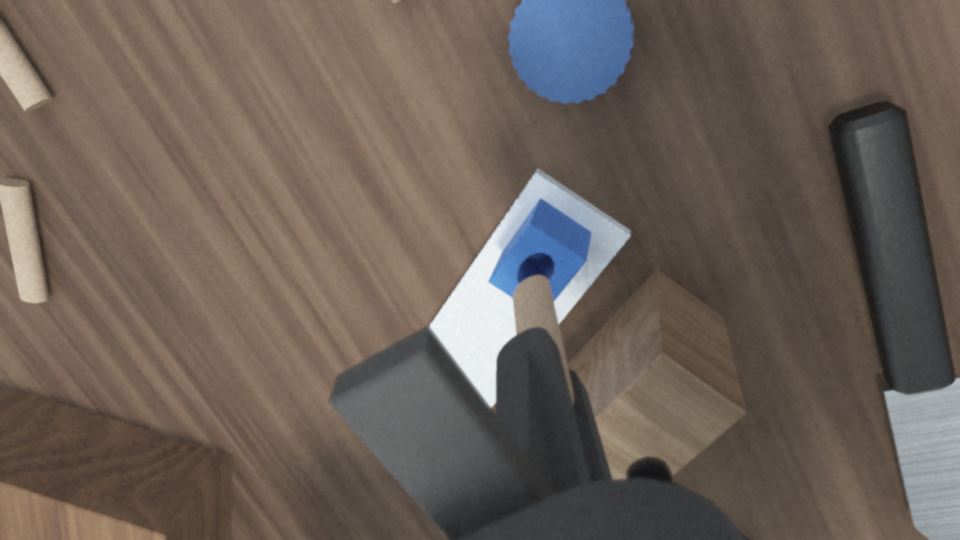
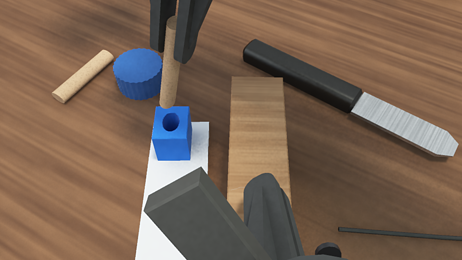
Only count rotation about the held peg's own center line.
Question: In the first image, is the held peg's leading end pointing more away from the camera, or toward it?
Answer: Away

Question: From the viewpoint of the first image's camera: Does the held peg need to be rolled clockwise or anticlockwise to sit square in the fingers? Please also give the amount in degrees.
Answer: Clockwise, 14°

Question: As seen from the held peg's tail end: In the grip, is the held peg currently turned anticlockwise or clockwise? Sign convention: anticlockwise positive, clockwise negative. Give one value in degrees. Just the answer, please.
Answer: +14

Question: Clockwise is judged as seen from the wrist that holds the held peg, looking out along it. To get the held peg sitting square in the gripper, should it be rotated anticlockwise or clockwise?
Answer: Clockwise

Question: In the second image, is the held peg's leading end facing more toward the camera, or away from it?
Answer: Away
